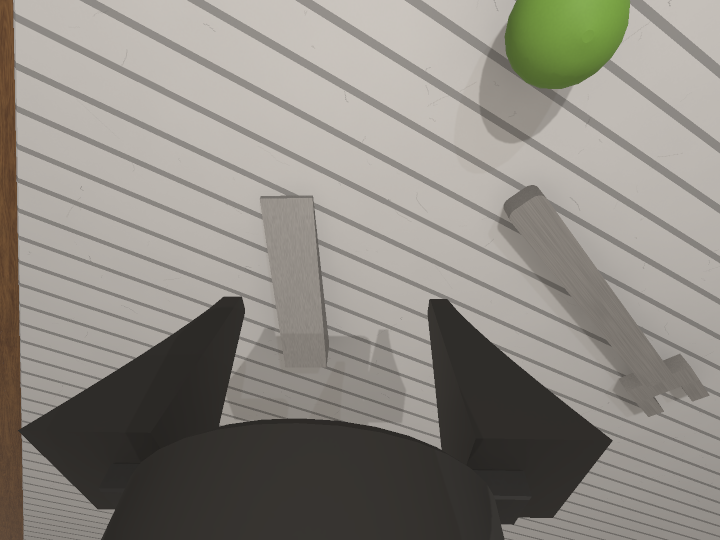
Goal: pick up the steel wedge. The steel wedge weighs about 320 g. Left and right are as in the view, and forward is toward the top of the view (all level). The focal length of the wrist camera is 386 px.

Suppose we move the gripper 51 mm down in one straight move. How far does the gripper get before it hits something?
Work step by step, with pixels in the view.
Path of the gripper's tip: (335, 304) to (343, 226)
Height above the table: 90 mm to 38 mm
Nothing is in the way.
Answer: All the way
